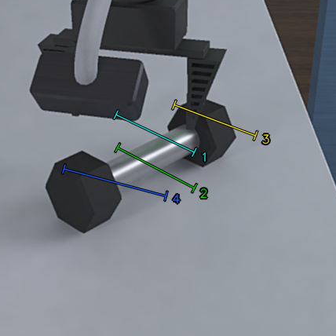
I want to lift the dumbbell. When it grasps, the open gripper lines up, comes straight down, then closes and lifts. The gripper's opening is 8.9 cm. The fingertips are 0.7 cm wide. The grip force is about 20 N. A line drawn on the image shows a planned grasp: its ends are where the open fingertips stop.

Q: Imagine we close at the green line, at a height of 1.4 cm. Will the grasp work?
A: Yes.
